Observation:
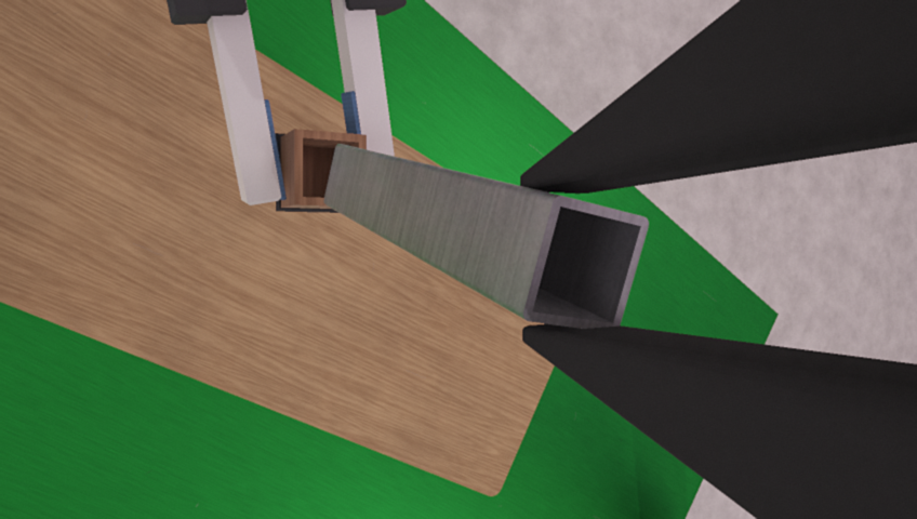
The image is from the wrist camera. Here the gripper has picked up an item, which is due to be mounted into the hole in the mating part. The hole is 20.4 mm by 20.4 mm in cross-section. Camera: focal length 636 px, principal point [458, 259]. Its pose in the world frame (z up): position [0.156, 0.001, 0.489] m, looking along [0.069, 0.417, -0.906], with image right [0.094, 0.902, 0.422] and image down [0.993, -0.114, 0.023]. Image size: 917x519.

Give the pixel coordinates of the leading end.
[359, 180]
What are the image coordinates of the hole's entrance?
[331, 169]
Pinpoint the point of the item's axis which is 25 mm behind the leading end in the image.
[386, 190]
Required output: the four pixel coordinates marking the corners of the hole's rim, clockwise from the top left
[302, 137], [359, 142], [359, 198], [302, 196]
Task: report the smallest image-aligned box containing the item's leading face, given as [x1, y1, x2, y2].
[322, 142, 394, 216]
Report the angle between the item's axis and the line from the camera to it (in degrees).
19
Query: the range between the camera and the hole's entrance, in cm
23.2 cm
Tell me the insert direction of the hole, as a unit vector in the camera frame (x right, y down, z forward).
[-0.47, -0.03, 0.88]
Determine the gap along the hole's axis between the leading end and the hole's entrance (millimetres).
24.5
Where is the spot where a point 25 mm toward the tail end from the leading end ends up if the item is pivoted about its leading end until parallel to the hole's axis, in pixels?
[388, 174]
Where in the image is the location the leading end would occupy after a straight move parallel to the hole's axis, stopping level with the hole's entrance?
[336, 185]
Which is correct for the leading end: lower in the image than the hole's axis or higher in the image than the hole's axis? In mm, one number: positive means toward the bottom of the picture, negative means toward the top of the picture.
+6.1
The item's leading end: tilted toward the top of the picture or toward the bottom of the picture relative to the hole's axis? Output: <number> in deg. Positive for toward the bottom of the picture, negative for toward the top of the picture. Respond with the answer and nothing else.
-10
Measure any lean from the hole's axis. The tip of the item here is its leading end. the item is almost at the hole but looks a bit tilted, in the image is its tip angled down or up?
its tip is angled up.
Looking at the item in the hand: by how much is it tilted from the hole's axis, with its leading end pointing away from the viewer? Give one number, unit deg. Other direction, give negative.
+5
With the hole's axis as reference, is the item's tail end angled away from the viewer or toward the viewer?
toward
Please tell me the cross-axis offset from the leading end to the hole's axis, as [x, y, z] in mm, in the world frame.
[-6.0, -1.1, 0.2]
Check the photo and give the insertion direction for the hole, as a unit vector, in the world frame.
[-0.02, -0.05, -1.00]
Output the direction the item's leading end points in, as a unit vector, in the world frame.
[-0.20, -0.01, -0.98]
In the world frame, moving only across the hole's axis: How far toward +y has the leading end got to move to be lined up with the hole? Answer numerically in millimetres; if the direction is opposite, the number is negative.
-1.1
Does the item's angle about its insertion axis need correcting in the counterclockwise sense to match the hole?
Yes.
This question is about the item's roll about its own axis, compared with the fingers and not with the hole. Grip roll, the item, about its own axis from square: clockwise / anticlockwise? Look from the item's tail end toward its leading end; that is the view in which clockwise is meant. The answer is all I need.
clockwise
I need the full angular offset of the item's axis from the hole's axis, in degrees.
11
